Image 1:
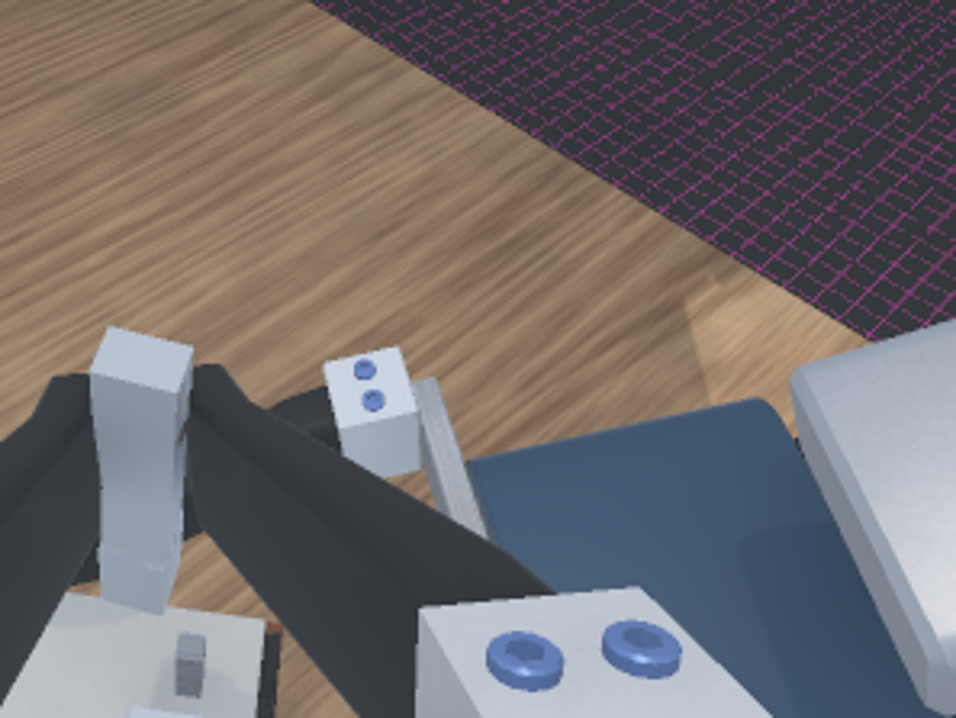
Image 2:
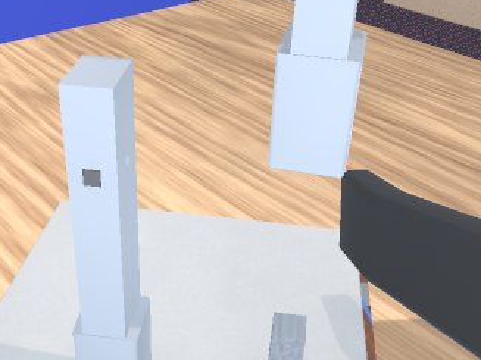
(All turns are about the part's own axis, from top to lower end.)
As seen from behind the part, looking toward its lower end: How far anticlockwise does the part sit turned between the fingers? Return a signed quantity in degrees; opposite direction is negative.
-21.3
